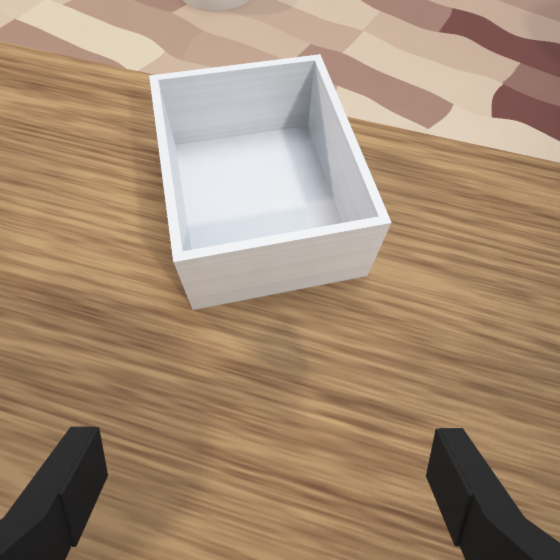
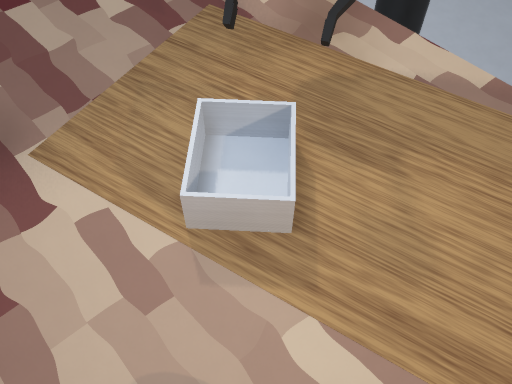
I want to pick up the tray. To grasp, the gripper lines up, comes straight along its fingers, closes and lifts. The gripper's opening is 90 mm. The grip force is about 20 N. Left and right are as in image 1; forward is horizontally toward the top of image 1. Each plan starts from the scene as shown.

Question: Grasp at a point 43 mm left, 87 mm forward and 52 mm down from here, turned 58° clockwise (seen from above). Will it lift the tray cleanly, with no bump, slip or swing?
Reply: No.

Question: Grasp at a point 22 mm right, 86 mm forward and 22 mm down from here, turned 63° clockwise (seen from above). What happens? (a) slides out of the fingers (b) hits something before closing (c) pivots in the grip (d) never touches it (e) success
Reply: e

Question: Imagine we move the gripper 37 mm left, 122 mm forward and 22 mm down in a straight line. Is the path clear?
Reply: No.

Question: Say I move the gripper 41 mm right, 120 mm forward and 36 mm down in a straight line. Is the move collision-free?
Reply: No.
